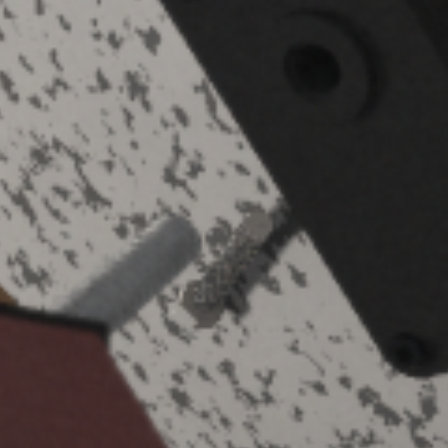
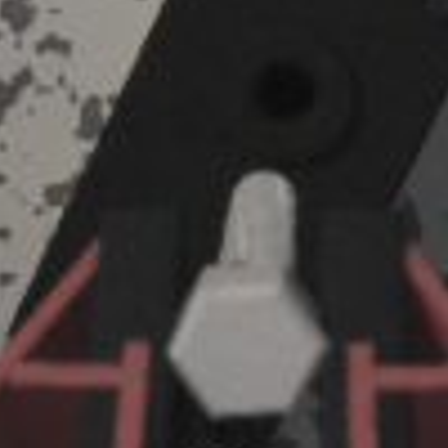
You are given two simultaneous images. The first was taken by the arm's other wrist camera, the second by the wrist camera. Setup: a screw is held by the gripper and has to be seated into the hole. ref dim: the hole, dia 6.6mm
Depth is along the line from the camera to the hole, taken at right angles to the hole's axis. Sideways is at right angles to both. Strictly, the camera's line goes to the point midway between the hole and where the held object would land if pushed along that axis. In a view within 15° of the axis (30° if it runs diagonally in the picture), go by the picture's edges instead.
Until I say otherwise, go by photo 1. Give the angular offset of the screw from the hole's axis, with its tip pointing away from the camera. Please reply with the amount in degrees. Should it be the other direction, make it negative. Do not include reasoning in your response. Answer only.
+2.1
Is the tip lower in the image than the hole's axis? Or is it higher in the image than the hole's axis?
Lower
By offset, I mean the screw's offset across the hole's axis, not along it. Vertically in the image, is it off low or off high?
Low
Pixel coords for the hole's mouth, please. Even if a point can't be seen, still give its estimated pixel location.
[314, 72]
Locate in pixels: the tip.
[179, 236]
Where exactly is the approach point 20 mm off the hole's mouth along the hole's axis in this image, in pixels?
[229, 147]
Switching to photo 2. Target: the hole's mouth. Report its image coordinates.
[286, 96]
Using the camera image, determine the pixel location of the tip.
[264, 201]
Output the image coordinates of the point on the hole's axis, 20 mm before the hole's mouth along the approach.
[276, 131]
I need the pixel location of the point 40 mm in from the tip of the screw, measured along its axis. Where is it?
[249, 337]
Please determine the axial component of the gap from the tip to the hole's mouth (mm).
35 mm
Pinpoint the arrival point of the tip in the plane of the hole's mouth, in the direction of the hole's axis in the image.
[284, 127]
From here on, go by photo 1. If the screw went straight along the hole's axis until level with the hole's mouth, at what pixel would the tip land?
[336, 91]
